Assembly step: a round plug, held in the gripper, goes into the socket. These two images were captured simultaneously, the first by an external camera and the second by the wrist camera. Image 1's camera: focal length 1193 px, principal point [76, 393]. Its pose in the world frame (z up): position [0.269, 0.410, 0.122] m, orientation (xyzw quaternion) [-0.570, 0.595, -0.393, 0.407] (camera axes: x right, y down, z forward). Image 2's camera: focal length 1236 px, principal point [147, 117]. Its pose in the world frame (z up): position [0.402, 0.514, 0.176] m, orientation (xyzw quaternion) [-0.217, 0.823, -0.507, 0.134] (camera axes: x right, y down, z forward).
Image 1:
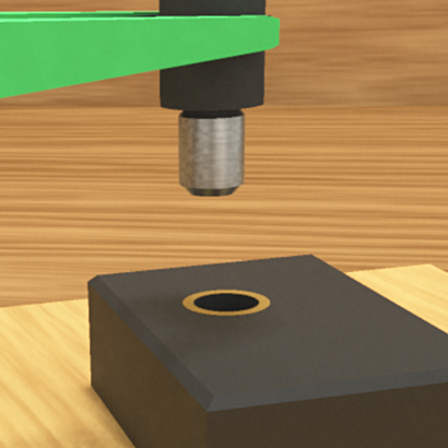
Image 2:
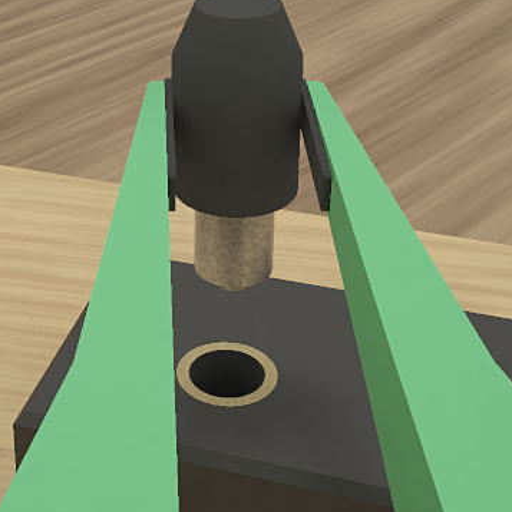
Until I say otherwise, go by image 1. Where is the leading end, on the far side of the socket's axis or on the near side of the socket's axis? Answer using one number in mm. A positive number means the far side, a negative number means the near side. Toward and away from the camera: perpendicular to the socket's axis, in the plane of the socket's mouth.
-2.1

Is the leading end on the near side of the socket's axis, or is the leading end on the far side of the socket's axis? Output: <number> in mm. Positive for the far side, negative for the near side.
-2.1

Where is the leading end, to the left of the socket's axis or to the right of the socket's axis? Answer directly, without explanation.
left
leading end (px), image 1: [211, 192]
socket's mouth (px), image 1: [226, 302]
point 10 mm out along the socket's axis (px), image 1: [226, 244]
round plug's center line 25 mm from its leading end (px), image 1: [211, 32]
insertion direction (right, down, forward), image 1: [0.04, 0.93, 0.36]
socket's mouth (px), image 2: [226, 373]
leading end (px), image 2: [233, 275]
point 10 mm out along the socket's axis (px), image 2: [228, 317]
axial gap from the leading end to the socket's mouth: 19.3 mm
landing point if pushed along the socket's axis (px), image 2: [229, 388]
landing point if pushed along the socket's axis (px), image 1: [210, 306]

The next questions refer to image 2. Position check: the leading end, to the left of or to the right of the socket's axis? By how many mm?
right, 0.4 mm
